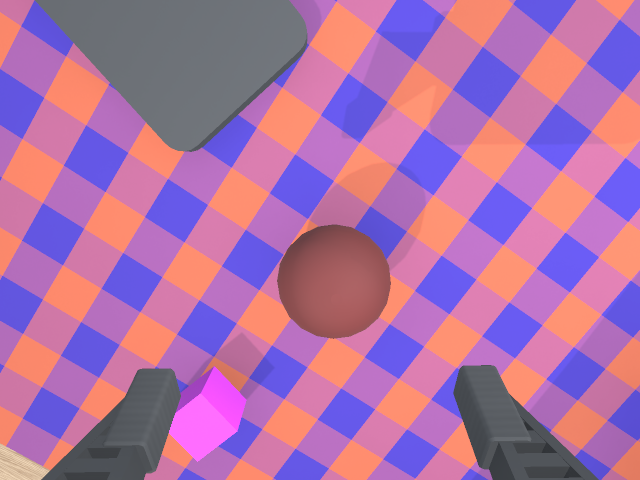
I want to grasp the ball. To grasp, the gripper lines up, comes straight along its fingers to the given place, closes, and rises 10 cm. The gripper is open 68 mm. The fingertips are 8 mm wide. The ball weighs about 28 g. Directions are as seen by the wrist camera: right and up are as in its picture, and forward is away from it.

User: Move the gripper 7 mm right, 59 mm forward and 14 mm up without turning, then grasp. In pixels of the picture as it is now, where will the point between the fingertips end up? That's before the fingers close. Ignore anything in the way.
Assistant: (336, 292)

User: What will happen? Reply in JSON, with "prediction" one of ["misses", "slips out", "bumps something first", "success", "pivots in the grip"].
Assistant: {"prediction": "success"}

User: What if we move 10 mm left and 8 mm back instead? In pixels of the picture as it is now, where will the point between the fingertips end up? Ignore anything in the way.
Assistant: (274, 393)

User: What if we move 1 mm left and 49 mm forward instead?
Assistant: (315, 334)

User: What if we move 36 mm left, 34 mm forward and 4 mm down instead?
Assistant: (208, 357)

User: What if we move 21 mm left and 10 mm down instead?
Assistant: (229, 421)

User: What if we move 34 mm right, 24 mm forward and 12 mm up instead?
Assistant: (429, 315)

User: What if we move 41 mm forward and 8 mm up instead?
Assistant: (318, 315)

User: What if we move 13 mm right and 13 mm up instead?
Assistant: (368, 330)
